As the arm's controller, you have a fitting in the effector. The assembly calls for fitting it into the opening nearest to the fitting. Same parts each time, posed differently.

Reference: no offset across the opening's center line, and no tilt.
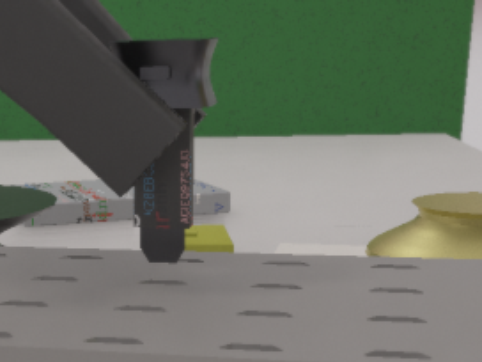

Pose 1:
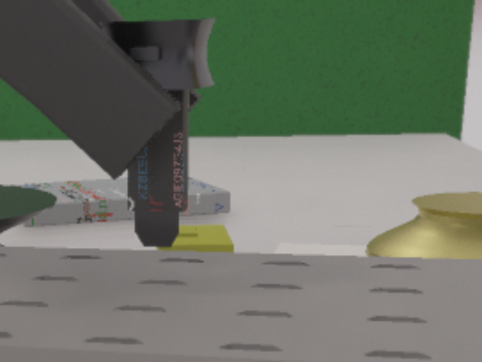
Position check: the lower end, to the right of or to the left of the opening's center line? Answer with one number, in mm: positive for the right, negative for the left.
-1
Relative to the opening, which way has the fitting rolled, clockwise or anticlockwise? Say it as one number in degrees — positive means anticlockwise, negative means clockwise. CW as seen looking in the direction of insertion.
-5
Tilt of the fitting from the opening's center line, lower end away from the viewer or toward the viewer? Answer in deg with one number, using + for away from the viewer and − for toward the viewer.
0
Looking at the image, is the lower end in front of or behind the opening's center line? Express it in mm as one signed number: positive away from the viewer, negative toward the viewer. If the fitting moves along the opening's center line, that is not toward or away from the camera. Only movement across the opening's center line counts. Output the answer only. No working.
-1
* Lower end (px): (157, 246)
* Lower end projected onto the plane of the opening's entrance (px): (157, 283)

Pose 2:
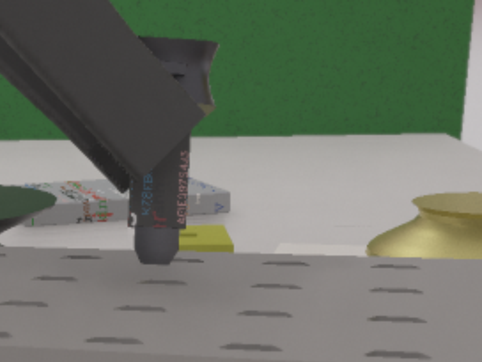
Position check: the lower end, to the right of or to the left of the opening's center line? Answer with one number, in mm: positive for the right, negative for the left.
-2
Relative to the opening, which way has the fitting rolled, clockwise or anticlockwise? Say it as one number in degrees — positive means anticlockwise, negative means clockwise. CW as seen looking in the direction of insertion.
20
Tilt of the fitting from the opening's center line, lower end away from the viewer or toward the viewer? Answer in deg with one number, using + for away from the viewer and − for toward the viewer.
-14
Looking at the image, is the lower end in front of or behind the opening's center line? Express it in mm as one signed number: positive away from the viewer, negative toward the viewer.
0
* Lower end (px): (154, 264)
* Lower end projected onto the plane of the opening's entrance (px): (154, 282)

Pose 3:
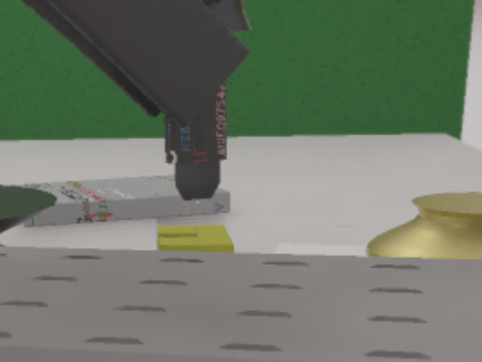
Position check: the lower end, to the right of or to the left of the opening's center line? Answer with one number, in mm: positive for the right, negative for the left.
8
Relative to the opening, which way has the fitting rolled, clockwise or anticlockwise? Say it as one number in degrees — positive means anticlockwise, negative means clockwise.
24
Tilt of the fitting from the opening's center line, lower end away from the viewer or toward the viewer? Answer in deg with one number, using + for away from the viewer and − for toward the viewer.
0
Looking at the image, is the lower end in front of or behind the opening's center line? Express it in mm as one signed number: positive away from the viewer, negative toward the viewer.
-1
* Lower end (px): (196, 198)
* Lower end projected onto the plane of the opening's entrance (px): (195, 283)

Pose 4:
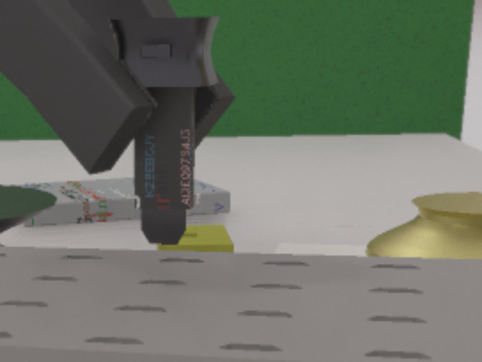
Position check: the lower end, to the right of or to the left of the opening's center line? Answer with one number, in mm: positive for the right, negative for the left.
0
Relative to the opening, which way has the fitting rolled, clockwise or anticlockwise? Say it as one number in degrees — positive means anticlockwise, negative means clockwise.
0
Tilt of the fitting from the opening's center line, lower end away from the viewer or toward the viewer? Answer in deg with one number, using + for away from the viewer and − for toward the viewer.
0
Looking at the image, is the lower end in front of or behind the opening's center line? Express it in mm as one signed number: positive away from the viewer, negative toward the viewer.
-1
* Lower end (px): (164, 243)
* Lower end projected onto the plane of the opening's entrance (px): (163, 282)

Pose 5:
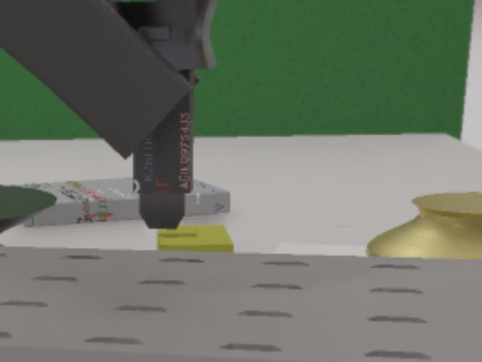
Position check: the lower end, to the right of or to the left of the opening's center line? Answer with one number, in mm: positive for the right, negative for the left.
0
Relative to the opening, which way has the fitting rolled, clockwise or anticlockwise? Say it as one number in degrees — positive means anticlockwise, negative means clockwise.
0
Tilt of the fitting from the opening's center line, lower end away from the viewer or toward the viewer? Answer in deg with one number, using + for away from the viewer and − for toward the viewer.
0
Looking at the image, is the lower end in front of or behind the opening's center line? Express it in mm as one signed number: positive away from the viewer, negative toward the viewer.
0
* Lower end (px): (163, 228)
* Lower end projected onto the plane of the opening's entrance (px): (162, 282)

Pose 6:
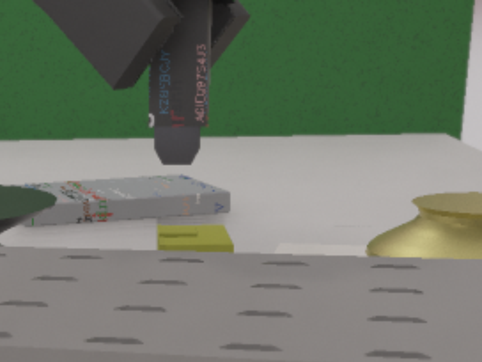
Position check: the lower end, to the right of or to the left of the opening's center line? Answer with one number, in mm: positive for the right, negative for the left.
3
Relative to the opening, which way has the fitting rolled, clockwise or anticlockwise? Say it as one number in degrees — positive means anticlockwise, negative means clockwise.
-1
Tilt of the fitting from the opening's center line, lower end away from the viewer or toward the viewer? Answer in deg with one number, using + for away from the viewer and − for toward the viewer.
-6
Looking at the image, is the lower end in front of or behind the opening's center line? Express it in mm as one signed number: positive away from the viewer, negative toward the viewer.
4
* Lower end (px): (177, 164)
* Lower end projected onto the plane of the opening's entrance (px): (176, 278)

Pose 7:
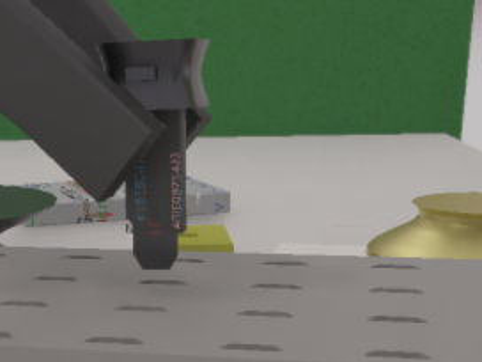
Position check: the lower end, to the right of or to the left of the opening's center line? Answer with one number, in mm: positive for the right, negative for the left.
-2
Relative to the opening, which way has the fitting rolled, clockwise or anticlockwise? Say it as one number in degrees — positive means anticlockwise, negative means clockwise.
-4
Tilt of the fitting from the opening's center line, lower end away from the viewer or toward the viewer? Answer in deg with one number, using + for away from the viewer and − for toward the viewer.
-3
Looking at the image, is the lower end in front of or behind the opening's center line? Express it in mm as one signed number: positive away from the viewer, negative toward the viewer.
-7
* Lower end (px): (157, 268)
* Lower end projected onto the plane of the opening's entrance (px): (157, 288)
